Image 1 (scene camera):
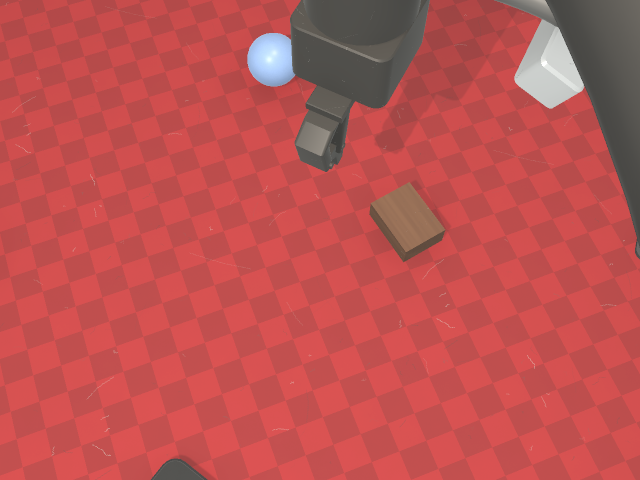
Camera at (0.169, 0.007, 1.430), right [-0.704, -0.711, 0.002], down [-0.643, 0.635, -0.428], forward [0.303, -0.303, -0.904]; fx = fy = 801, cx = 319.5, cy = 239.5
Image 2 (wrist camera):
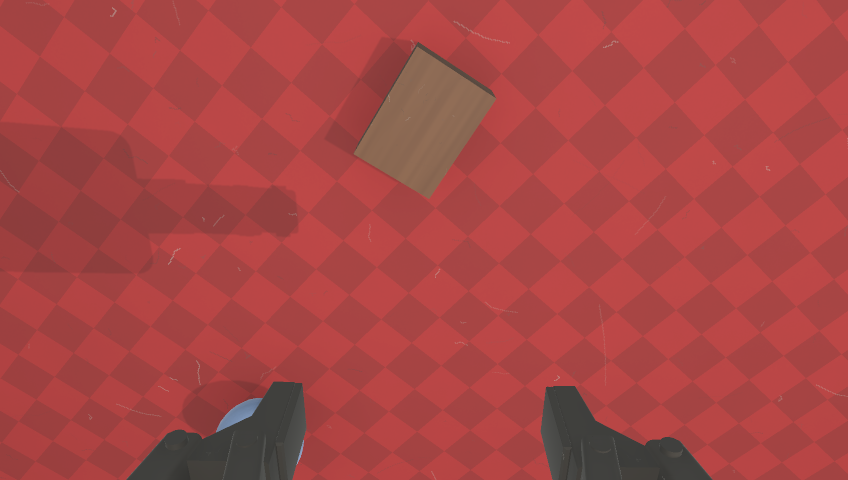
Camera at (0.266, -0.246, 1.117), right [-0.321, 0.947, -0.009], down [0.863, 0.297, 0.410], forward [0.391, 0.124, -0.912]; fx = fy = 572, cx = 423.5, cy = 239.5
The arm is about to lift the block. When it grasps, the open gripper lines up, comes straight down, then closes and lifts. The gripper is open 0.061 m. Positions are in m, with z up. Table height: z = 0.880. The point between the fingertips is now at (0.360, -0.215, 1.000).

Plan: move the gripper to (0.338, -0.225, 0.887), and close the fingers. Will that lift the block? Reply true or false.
false

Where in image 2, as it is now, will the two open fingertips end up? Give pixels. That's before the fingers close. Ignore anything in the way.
(348, 176) and (494, 178)
